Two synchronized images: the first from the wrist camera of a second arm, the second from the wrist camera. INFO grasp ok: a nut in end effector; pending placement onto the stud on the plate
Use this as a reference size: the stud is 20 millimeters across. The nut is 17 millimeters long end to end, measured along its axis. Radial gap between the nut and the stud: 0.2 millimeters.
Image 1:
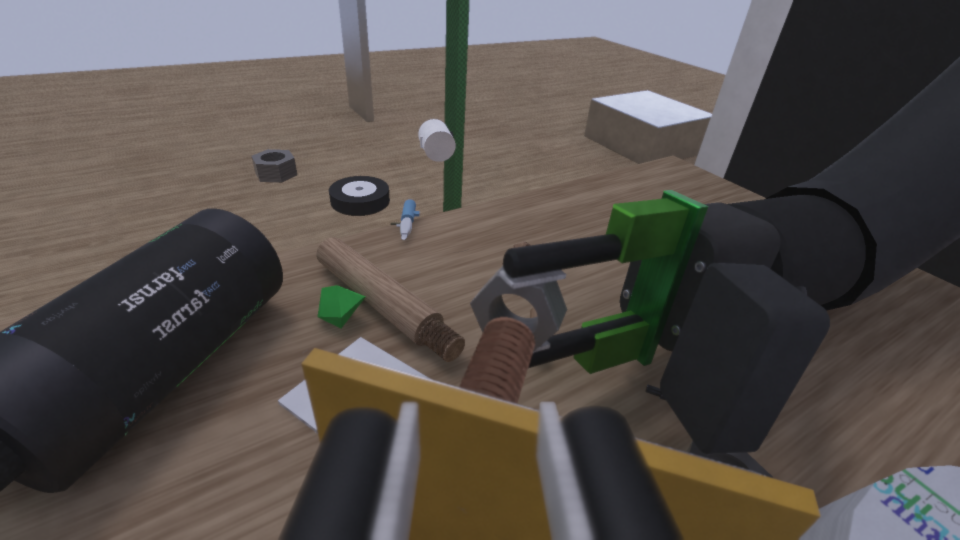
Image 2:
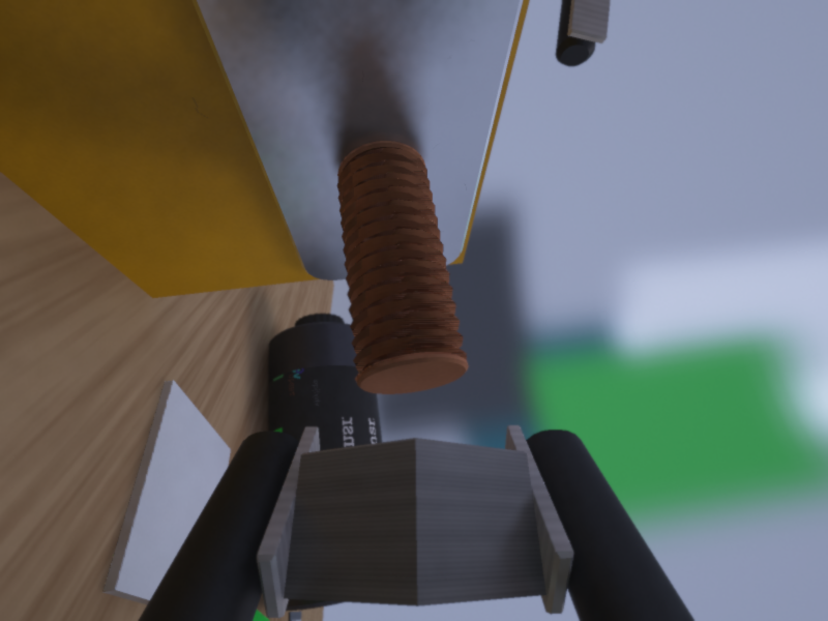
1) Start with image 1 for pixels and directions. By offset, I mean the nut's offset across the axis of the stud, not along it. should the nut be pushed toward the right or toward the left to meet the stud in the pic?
toward the right
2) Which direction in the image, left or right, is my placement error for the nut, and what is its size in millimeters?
Left, 1.5 mm
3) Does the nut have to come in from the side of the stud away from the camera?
Yes
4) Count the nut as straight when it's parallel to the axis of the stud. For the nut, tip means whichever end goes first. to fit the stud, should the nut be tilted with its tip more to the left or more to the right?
right
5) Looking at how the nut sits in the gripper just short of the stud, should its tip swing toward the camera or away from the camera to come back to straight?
Its tip should swing 7° away from the camera.
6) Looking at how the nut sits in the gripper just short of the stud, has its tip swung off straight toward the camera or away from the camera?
Its tip has swung 7° toward the camera.
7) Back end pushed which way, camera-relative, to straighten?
Toward the camera.
